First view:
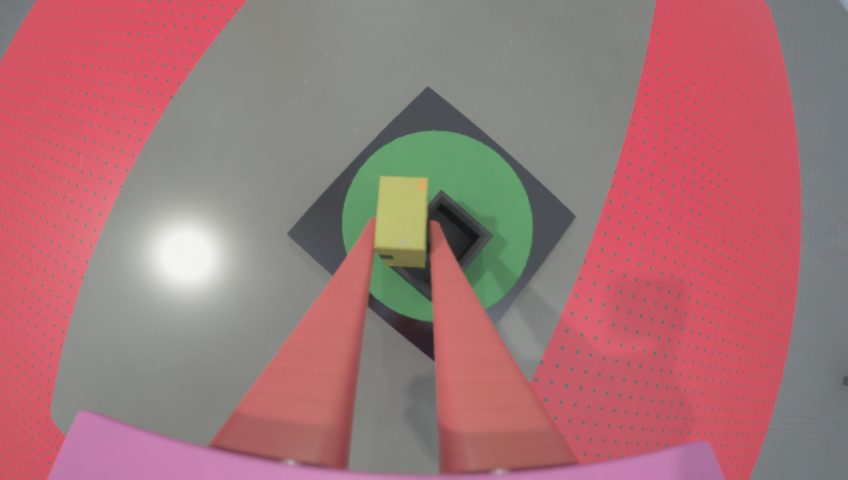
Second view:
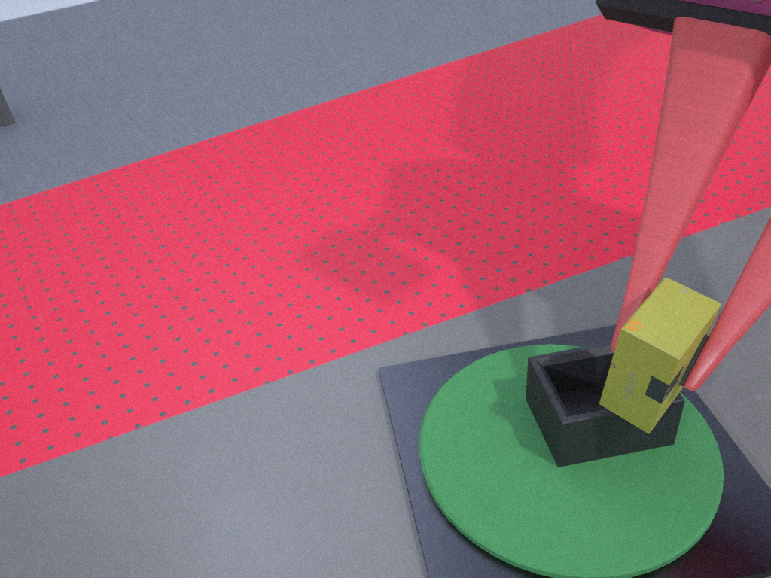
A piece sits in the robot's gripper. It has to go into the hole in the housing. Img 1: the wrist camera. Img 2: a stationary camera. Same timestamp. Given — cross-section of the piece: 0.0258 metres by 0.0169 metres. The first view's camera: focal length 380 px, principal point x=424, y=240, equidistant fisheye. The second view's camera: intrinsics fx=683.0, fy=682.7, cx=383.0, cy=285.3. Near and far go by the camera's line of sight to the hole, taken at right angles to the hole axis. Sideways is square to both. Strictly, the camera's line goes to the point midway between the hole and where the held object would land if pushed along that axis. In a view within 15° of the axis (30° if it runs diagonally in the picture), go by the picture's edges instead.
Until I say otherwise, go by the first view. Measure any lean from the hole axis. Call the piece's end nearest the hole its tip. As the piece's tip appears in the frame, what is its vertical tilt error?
Tip tilted down
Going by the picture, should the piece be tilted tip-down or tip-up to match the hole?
tip-up
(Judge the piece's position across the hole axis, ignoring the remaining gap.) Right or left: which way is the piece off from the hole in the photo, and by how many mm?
Left, 14.8 mm
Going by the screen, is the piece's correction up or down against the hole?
The correction is down on the screen.
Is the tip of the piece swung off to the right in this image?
Yes.
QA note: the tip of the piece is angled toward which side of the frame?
Right
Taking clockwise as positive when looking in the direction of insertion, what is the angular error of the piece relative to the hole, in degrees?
-37°
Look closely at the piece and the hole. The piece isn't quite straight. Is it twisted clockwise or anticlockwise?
anticlockwise
